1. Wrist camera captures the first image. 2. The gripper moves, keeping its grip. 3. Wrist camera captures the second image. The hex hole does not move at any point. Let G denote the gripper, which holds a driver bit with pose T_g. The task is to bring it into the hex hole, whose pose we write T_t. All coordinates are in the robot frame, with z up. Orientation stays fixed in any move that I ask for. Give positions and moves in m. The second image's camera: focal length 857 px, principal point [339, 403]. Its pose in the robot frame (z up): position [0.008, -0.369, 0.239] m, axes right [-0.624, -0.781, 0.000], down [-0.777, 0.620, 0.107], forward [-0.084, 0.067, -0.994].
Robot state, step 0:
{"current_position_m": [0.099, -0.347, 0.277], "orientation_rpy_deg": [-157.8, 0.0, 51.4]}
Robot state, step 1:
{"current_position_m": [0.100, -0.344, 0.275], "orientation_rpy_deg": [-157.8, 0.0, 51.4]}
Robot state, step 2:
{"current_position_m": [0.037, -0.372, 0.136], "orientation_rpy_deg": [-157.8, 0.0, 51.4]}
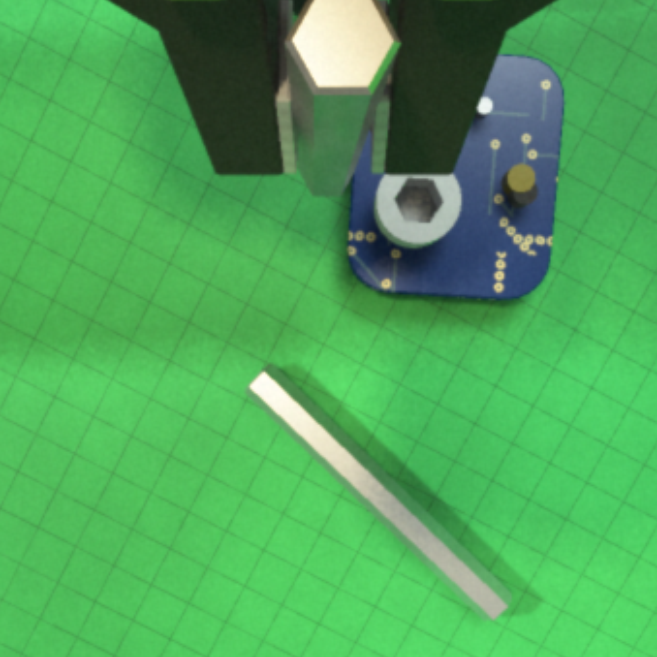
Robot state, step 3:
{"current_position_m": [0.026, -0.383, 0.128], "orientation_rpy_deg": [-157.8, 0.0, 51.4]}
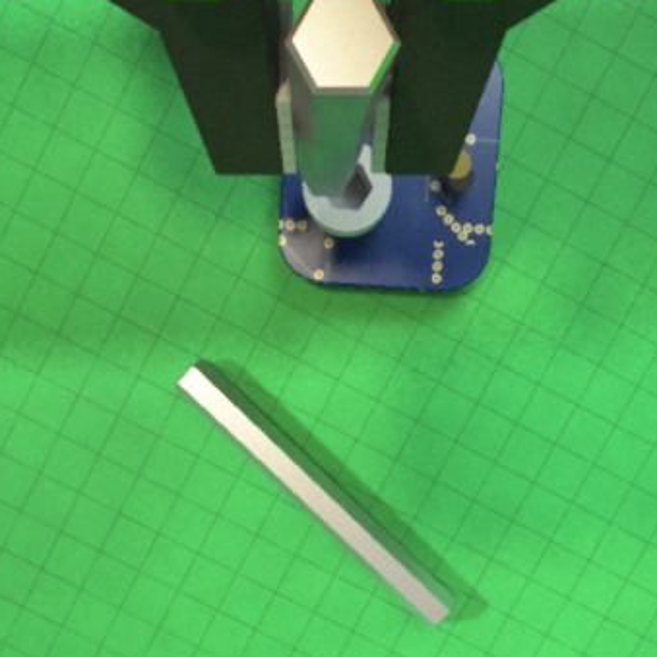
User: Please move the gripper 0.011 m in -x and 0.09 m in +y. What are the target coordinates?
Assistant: [0.015, -0.293, 0.128]
